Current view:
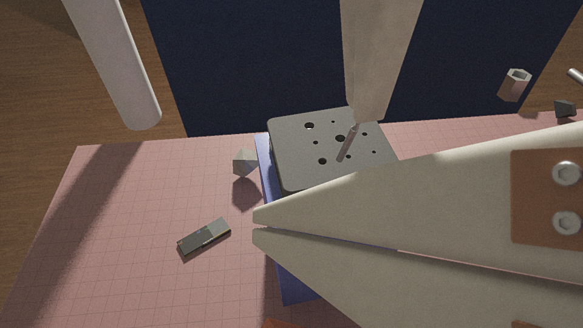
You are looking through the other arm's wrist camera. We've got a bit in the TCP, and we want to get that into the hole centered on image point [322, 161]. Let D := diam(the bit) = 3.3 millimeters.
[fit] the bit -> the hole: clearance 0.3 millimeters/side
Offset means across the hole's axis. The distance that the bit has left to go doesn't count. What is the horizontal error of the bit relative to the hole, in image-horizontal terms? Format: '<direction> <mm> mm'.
right 7.9 mm

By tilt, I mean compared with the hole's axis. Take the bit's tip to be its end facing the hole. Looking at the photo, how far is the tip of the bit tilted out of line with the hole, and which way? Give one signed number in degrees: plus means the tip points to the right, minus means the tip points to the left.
-11°

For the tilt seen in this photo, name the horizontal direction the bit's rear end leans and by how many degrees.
Right, 11°

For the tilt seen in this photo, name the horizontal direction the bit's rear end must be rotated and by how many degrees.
Left, 11°

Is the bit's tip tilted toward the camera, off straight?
No.

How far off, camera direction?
4.9 mm too close to the camera.
